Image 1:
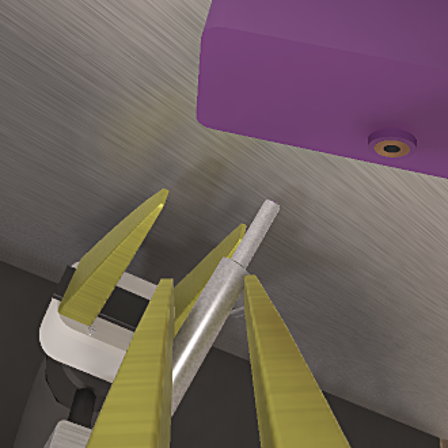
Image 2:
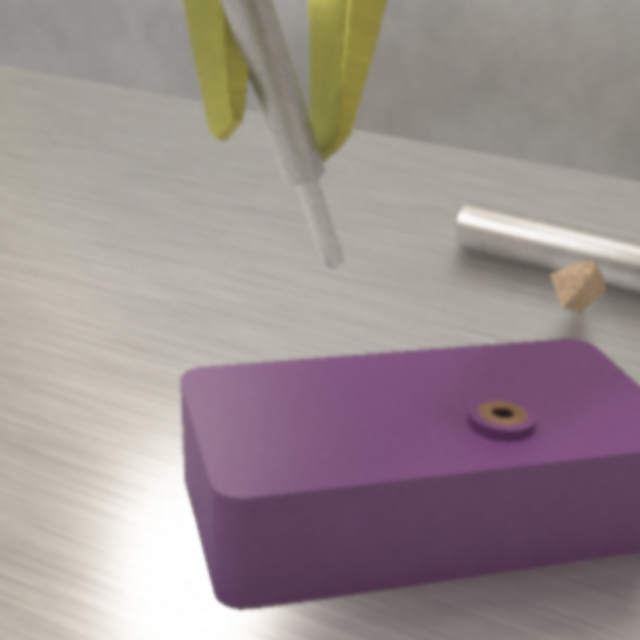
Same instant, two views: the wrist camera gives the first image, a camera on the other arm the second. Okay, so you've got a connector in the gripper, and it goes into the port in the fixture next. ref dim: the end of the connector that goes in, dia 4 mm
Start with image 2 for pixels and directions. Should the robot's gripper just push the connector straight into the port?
No. Tilt the connector's back end 18 degrees right and 10 degrees away from the camera, pivoting on its tip. Shift the connector 34.0 mm right and 2.9 mm away from the camera. Then guide it straight in.
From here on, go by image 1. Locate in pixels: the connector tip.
[273, 202]
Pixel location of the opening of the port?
[391, 148]
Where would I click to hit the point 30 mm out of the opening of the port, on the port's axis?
[393, 251]
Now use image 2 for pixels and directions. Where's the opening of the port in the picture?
[502, 413]
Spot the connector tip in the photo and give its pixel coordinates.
[334, 264]
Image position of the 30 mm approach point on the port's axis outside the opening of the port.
[523, 268]
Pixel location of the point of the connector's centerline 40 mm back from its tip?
[263, 48]
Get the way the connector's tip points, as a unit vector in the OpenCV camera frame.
[0.26, 0.77, 0.59]
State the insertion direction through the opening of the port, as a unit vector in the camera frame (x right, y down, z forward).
[-0.07, 0.87, 0.48]
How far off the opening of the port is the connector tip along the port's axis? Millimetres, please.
28.6 mm
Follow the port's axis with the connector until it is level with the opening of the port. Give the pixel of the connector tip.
[328, 403]
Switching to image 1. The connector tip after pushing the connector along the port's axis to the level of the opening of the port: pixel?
[286, 107]
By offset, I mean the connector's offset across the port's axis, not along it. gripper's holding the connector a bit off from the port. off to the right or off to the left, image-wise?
to the left
